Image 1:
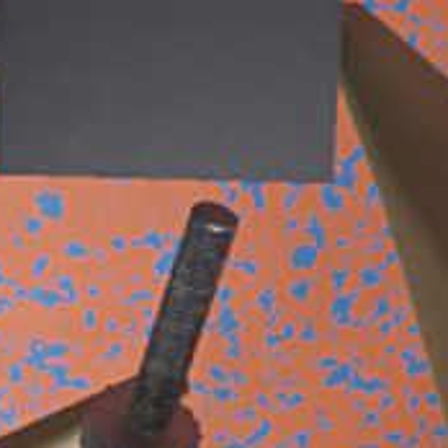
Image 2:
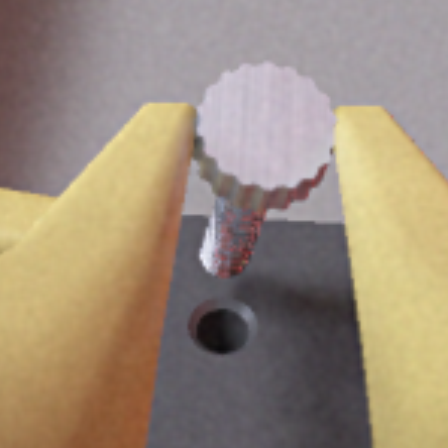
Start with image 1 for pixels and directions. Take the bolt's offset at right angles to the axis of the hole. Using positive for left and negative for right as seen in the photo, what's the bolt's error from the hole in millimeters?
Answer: -4.7 mm
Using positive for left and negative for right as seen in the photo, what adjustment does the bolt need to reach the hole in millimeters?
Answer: +4.7 mm
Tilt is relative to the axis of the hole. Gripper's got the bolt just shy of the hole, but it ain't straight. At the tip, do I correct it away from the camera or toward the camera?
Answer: Away
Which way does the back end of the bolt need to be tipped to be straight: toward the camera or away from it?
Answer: The back end needs to be tipped toward the camera.
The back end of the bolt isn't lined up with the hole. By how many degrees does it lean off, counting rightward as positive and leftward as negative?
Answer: -15°
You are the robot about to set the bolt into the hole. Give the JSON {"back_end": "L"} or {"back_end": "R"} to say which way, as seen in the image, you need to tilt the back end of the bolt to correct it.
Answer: {"back_end": "R"}
